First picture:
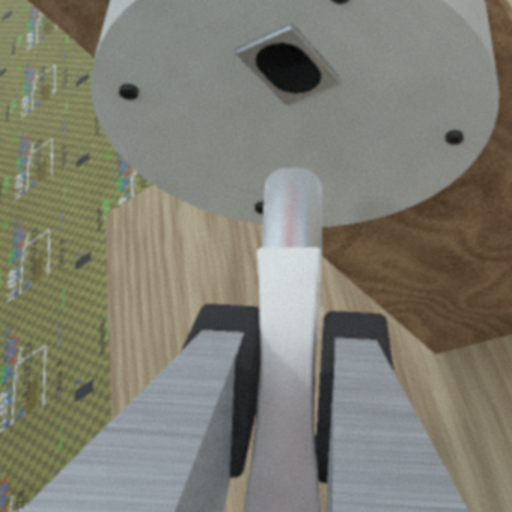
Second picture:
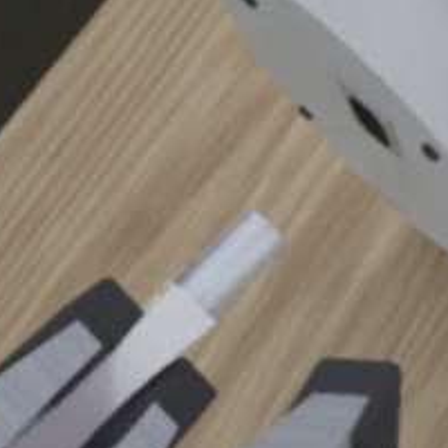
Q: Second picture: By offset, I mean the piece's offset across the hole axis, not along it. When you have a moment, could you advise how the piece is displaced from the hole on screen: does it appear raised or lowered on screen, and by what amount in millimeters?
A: Lowered, 1.7 mm

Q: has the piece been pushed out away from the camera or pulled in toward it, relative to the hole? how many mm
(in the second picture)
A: pushed out away from the camera, 4.0 mm

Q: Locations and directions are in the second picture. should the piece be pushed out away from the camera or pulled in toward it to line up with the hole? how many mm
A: pulled in toward the camera, 4.0 mm

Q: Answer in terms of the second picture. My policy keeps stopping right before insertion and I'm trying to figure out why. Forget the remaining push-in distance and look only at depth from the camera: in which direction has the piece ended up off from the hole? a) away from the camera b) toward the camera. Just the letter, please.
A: a
